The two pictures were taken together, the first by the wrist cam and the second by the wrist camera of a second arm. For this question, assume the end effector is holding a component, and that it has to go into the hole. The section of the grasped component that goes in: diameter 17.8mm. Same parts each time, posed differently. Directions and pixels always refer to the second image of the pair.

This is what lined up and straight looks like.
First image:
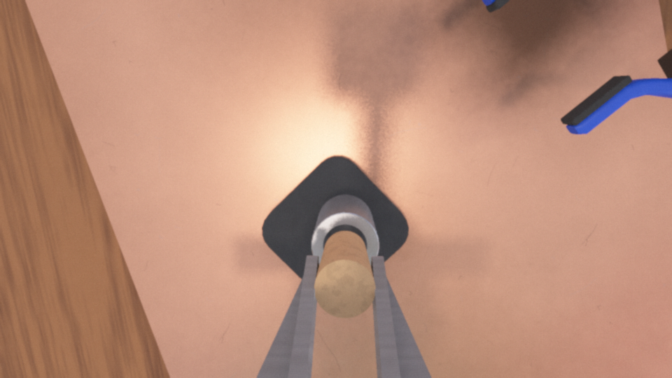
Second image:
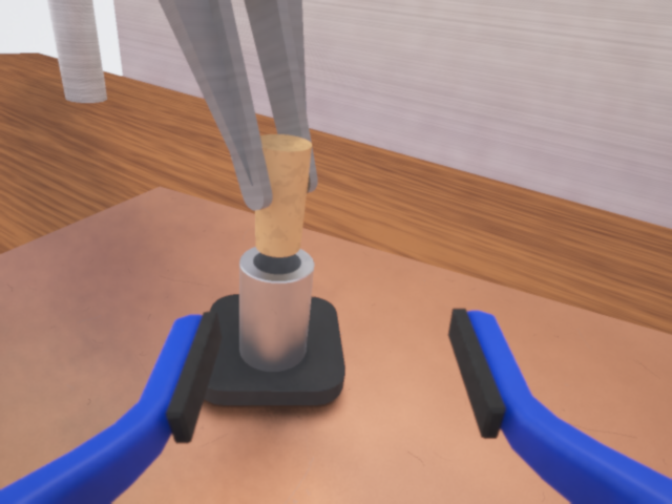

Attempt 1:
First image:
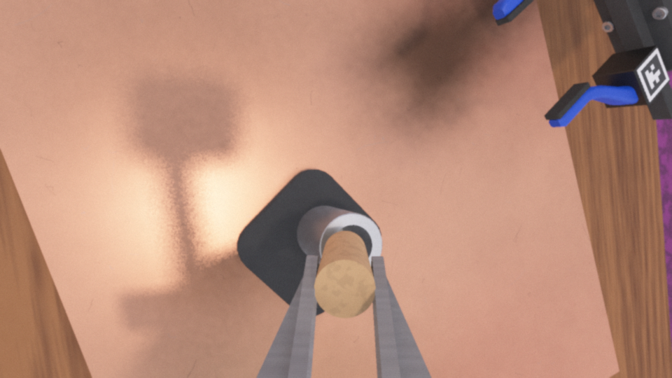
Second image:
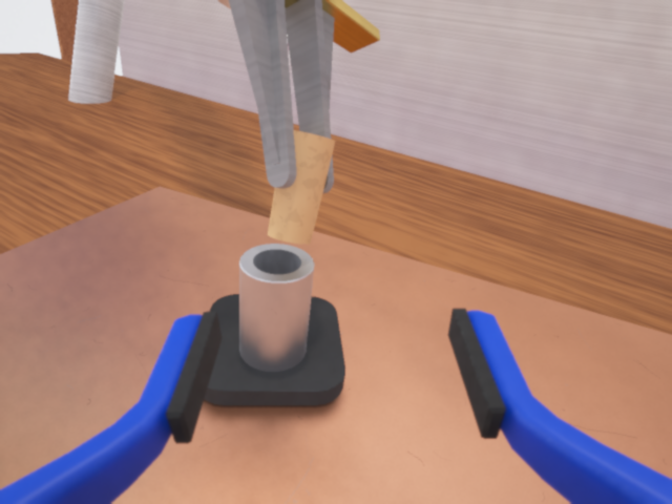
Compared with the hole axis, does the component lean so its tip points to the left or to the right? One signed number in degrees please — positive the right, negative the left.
-8

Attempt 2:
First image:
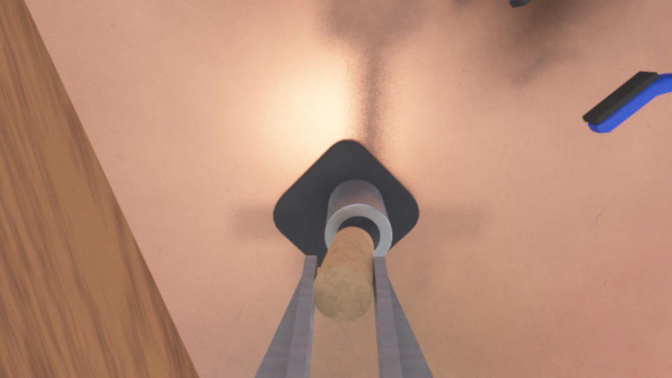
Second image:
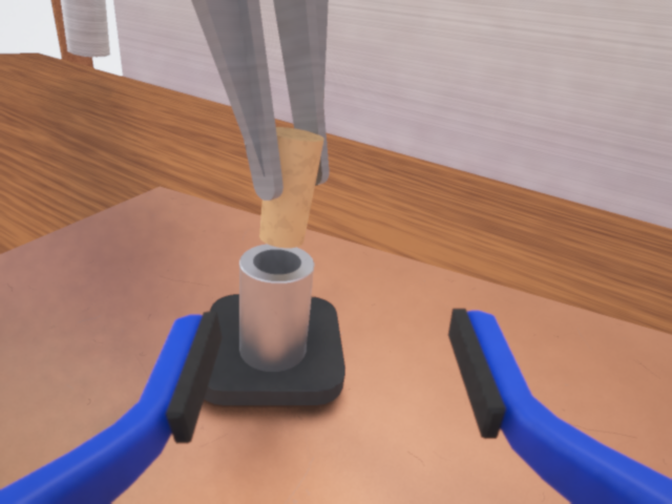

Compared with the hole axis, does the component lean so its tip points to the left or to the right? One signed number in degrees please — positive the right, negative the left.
-4
